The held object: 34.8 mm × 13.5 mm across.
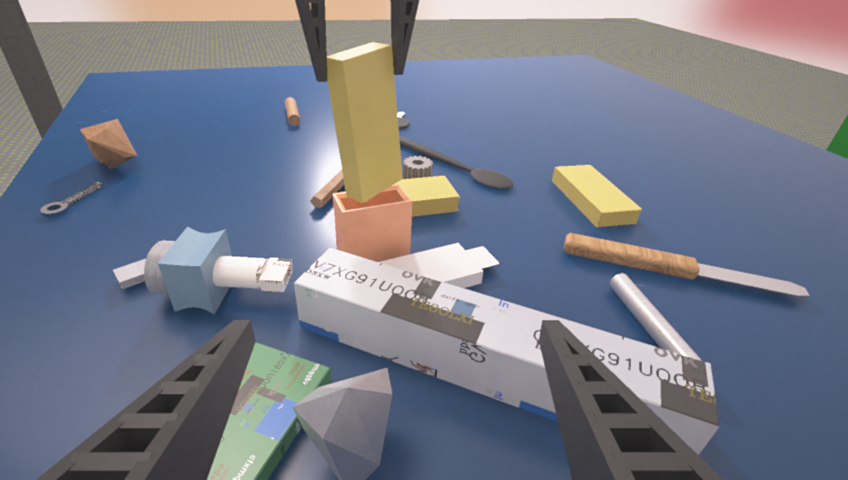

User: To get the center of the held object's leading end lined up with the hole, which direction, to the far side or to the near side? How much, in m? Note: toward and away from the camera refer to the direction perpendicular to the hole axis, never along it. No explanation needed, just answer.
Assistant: 0.0063 m to the far side
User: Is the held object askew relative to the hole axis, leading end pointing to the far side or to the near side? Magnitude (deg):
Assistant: 0 degrees
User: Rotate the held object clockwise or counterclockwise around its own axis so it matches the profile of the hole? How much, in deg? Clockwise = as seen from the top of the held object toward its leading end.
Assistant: 28 degrees clockwise
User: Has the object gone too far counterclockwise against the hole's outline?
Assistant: Yes
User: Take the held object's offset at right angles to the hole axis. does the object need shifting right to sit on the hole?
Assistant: no
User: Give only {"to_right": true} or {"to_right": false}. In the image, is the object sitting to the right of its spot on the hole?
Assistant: {"to_right": true}
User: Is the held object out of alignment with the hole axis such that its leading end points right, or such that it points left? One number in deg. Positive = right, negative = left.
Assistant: +6
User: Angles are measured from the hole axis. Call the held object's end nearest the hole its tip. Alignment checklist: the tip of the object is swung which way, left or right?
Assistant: right
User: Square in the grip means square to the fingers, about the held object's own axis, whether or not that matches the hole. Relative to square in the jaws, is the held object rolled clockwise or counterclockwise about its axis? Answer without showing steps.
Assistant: Counterclockwise
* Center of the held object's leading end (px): (375, 188)
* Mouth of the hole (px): (372, 197)
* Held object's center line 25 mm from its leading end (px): (370, 149)
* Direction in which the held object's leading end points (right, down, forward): [0.05, 0.81, 0.59]
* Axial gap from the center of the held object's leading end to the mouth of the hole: 0.0098 m
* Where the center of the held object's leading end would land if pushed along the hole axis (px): (375, 202)
